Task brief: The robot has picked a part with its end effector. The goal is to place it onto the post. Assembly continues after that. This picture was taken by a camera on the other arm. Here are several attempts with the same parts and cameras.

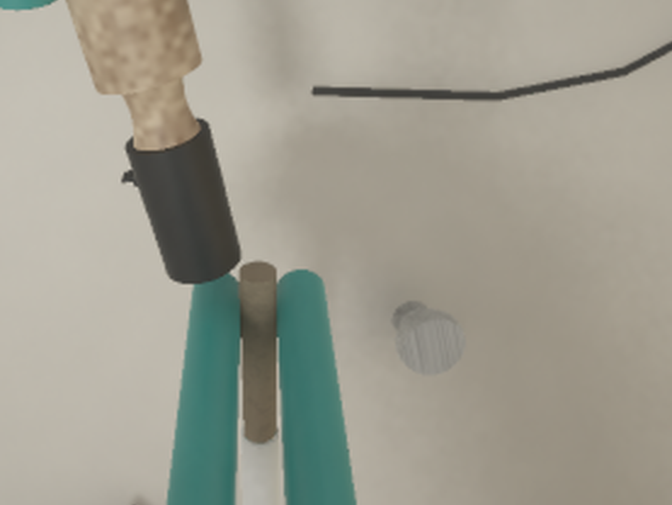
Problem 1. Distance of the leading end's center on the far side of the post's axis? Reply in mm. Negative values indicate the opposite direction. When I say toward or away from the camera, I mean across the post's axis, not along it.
-1.8
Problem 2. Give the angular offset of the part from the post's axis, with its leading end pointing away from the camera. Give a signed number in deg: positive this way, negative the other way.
-2.2
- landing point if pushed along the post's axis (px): (205, 278)
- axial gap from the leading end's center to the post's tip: 4.3 mm

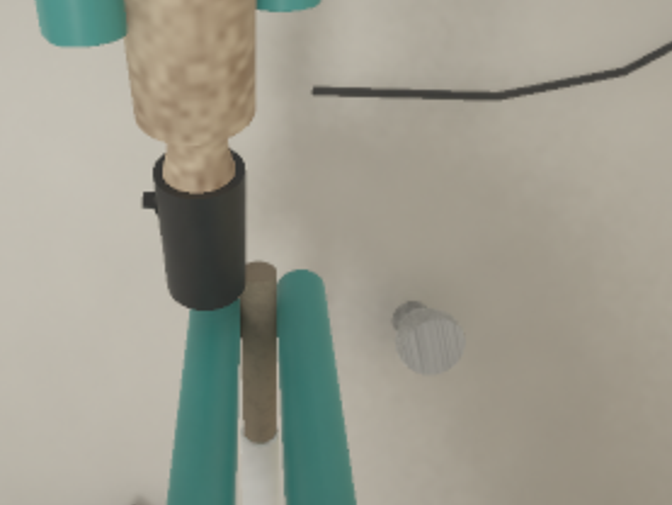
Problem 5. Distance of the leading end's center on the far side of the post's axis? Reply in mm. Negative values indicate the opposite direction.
-5.9
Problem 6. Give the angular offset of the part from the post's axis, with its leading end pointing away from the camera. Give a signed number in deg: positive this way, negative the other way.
11.0
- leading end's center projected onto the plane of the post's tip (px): (207, 288)
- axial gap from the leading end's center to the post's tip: 1.9 mm

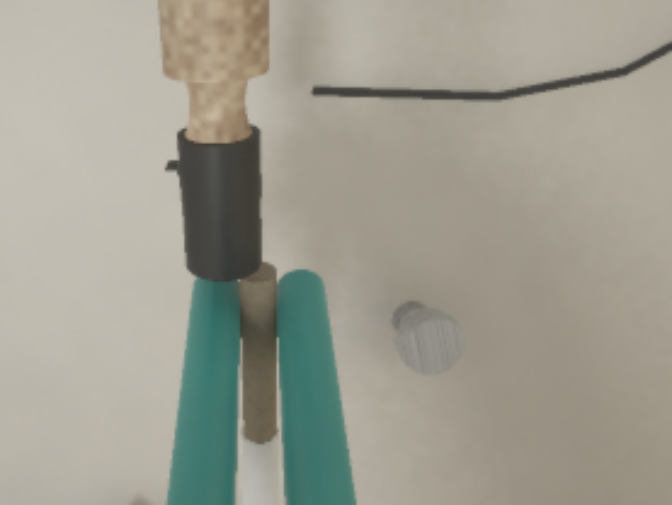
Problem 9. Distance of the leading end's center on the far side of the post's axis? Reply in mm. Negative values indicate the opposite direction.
1.4
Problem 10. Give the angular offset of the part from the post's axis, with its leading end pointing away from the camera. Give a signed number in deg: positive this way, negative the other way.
-6.1
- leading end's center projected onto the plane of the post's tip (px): (224, 269)
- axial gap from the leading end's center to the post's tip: 1.6 mm

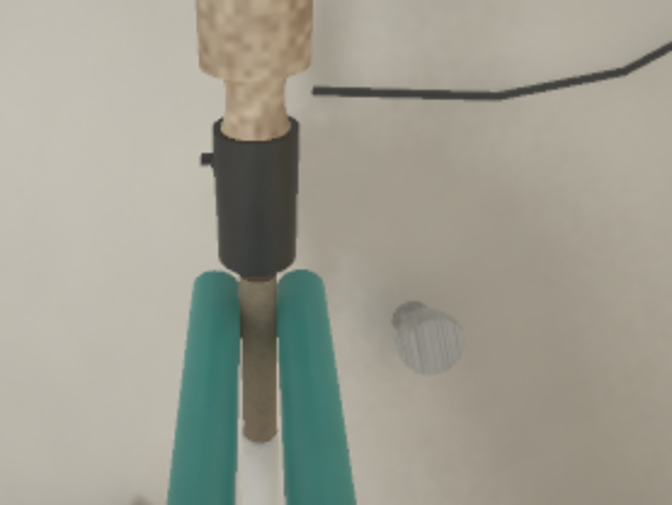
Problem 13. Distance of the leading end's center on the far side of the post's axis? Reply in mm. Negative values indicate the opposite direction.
0.1
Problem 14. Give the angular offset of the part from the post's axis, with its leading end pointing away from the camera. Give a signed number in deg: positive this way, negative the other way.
0.0
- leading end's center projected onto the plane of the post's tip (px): (257, 271)
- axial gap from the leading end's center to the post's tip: 4.4 mm

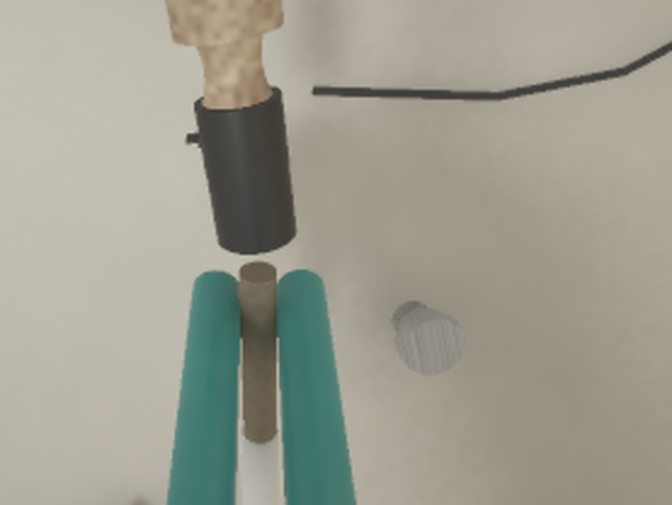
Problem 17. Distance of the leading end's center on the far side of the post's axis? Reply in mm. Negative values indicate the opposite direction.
-1.3
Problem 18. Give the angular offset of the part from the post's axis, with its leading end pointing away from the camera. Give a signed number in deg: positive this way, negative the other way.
-4.6
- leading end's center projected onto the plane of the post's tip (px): (257, 275)
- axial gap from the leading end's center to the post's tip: 10.4 mm

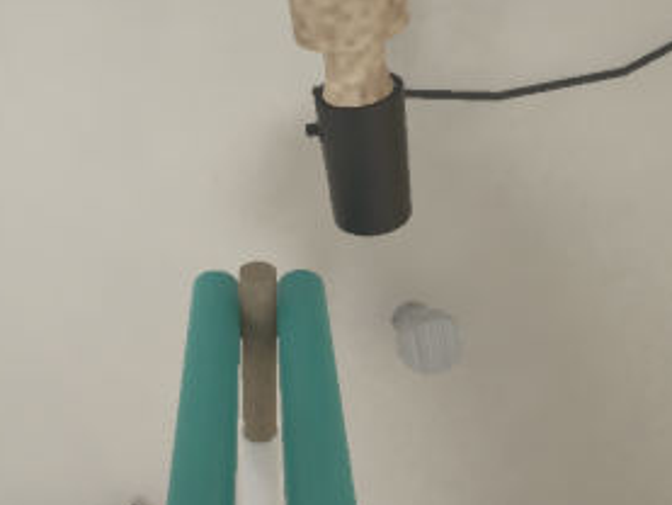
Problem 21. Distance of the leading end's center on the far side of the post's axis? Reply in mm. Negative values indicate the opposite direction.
10.4
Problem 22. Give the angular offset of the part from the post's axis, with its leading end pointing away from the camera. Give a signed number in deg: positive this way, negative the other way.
6.4
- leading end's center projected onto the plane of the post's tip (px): (368, 251)
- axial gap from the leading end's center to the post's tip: 10.2 mm

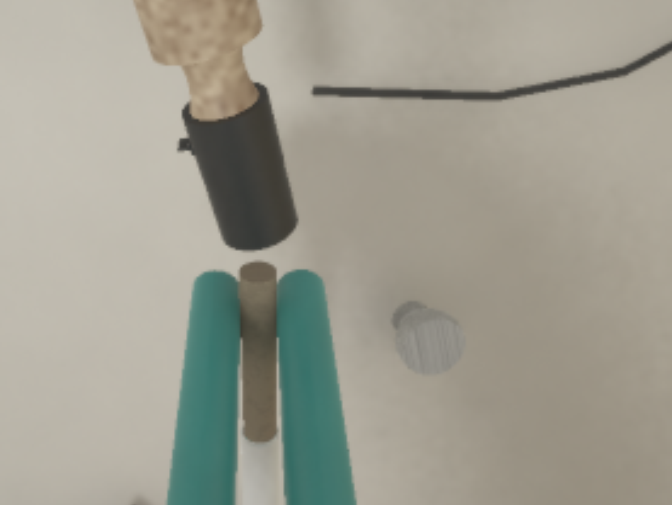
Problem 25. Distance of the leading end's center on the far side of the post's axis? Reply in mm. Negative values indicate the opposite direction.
1.9
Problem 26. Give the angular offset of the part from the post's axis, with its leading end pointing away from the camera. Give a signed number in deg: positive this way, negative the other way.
4.2
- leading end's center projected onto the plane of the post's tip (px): (259, 267)
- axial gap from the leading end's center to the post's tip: 10.6 mm

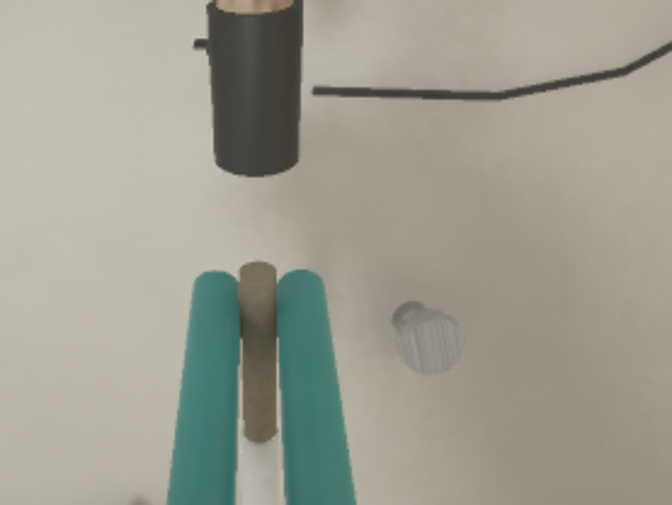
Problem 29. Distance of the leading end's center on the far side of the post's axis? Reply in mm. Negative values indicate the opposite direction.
0.0
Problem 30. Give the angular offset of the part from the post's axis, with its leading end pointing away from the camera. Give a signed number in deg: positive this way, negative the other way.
0.0
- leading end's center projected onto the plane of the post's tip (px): (257, 271)
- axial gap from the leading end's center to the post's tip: 28.2 mm
